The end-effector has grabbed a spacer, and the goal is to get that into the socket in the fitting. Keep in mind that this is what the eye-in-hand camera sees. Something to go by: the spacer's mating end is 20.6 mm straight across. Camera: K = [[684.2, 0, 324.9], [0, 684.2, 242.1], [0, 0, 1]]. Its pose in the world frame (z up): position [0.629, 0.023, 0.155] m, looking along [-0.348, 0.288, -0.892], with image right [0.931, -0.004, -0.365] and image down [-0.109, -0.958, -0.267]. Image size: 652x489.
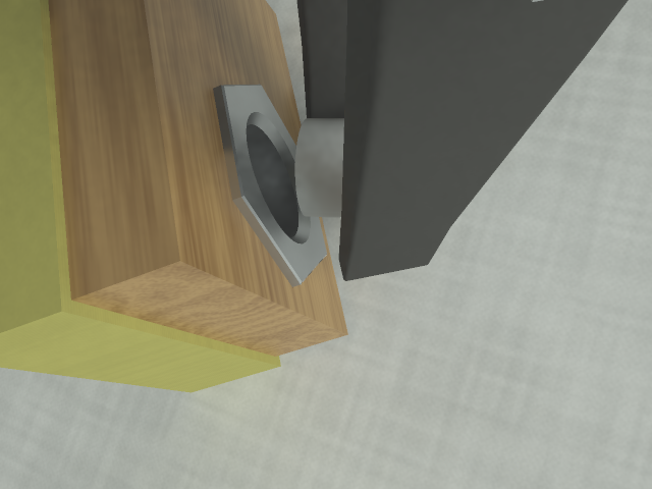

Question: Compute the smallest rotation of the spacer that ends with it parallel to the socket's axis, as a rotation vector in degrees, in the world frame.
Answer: [2, -10, 18]
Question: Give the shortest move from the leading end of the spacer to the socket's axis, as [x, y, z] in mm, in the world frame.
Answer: [0.0, -0.2, 0.4]
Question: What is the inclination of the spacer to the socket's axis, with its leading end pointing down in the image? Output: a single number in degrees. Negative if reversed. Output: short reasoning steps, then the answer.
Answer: Leading end at [307, 167]
10 mm back along its center line: [354, 168]
If it were straight, that would be at [351, 151]
The difference has a component of 17.4 px down in the image
At about 4.84 px/mm, that's 17.4 / 4.84 = 3.6 mm
Its rear end leans asin(3.6 / 10) = 21° that way, so its leading end points up in the image
=> -21
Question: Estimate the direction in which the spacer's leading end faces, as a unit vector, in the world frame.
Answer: [-0.98, 0.11, 0.17]
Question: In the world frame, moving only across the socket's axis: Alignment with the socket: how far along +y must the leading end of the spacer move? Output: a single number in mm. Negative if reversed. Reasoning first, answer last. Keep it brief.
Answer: Move down in the image ≈ -0.1 mm, along [0.19, -0.86, -0.48]
Move farther from the camera ≈ -0.5 mm, along [-0.10, 0.46, -0.88]
y: -0.1 × -0.86 + -0.5 × 0.46 = -0.1 mm
=> -0.1
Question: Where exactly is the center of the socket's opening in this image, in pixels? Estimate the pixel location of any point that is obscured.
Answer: [280, 177]
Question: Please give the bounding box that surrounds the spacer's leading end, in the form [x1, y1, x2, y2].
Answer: [295, 118, 319, 216]
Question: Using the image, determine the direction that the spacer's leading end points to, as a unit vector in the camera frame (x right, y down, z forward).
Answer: [-0.98, -0.04, 0.22]
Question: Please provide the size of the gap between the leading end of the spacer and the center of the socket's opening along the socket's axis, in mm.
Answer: 6.3 mm
